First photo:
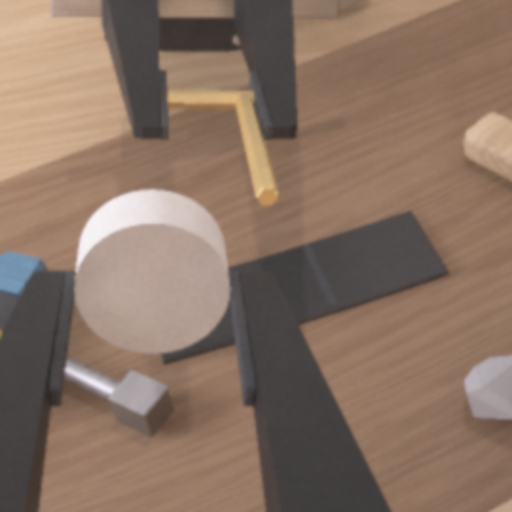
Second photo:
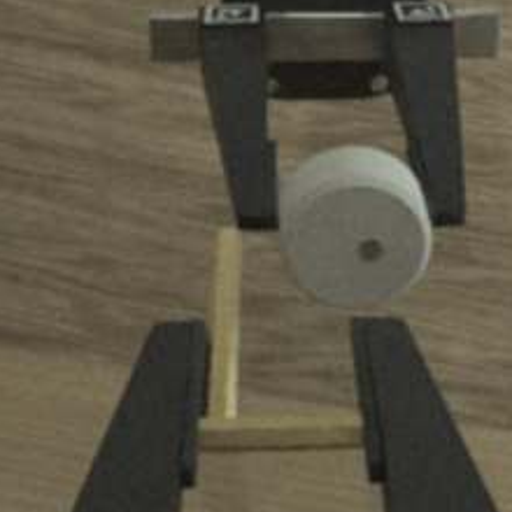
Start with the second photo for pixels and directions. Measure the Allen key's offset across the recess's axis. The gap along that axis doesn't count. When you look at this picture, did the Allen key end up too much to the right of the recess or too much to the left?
left
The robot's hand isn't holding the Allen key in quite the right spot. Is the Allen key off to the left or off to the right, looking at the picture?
It's off to the left.
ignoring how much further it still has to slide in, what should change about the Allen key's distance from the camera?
make it farther
